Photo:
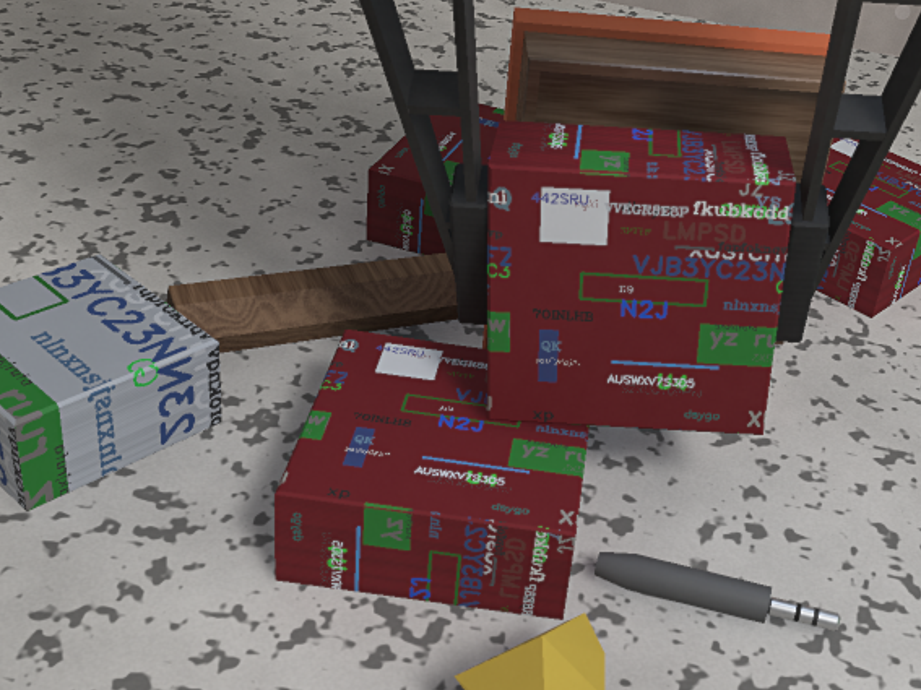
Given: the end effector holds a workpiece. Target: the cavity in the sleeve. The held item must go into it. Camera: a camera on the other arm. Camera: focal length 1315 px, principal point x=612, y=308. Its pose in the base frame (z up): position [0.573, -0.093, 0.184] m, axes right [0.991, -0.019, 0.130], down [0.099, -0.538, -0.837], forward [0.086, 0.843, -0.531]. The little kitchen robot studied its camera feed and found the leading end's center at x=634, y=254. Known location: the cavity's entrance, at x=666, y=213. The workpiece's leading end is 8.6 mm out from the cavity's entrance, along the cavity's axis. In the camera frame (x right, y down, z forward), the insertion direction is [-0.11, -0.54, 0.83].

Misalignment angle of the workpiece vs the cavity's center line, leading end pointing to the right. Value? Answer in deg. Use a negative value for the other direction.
7
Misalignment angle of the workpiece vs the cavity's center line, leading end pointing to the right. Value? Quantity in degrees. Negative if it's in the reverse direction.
7
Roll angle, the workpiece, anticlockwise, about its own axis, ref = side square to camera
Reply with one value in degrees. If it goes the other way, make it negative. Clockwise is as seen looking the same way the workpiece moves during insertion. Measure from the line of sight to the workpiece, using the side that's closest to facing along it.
-2
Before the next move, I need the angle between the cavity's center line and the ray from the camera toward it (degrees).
30
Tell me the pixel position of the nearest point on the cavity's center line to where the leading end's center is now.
x=672, y=234
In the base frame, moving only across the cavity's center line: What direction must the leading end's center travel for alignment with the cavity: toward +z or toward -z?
+z
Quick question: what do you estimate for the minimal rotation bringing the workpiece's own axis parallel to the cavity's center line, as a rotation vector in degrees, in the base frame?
[3, 0, 8]
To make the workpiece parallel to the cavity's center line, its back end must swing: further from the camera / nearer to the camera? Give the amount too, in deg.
6 degrees further
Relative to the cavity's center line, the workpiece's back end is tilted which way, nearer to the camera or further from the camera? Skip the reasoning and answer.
Nearer
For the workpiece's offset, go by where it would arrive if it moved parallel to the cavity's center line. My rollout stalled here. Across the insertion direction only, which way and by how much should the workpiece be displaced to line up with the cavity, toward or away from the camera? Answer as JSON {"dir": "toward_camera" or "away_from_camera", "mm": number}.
{"dir": "toward_camera", "mm": 2.1}
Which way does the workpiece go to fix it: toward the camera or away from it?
Toward the camera, 2.1 mm.
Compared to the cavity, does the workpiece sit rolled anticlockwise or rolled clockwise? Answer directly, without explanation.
Anticlockwise
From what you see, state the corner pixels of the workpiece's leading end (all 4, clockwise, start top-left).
x=503, y=122, x=781, y=138, x=752, y=373, x=500, y=359
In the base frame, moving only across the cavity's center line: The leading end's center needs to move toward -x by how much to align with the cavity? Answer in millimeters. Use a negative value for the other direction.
-7.1
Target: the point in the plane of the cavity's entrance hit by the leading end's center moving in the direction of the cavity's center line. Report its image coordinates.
x=629, y=233
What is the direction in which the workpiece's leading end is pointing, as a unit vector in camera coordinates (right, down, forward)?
[0.03, -0.49, 0.87]
